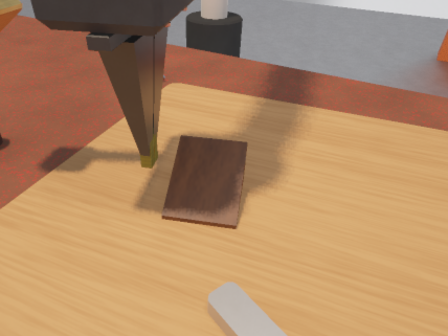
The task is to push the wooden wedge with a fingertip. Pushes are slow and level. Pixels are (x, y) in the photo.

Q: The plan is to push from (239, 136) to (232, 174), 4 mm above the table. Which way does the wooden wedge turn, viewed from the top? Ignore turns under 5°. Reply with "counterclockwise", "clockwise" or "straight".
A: clockwise
